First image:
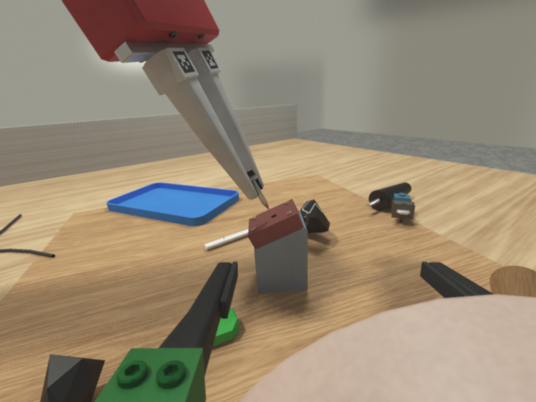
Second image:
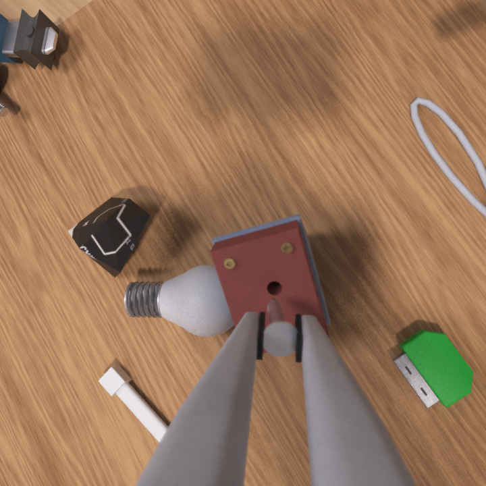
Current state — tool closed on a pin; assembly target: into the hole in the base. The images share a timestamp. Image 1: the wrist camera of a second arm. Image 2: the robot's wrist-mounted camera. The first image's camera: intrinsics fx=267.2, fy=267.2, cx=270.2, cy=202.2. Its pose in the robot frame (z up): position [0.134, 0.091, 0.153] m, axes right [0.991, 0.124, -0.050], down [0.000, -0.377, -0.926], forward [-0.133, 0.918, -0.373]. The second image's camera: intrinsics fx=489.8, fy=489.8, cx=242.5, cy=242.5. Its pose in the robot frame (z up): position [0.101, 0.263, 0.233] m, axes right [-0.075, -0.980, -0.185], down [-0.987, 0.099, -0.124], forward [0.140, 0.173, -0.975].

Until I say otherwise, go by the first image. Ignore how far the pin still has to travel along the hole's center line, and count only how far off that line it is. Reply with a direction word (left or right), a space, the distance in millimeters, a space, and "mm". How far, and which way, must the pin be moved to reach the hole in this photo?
right 0.8 mm
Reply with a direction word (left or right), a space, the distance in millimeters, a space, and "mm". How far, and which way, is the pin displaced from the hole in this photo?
left 0.8 mm
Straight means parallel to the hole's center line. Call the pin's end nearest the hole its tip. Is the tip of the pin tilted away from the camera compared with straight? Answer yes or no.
yes
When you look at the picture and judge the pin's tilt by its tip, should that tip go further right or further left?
The tip should go further left.
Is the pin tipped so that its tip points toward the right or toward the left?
Its tip points toward the right.
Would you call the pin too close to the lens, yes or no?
No
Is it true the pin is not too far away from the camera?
No
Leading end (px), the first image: x=268, y=209
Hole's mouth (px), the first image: x=273, y=216
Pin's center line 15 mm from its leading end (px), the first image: x=259, y=194
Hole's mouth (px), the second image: x=274, y=288
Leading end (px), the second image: x=272, y=298
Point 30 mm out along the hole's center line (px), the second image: x=272, y=324
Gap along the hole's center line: 6.8 mm
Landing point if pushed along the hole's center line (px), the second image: x=273, y=291
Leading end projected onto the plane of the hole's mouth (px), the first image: x=272, y=216
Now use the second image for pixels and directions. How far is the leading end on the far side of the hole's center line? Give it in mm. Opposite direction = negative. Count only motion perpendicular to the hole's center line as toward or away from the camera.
1.2
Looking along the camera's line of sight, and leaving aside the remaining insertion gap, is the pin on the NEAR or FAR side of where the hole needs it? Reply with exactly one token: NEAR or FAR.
FAR
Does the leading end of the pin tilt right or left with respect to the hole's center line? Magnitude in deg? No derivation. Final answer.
5 deg left
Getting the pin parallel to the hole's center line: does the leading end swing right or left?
Right
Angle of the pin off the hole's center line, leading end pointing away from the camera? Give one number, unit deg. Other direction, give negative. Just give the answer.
0
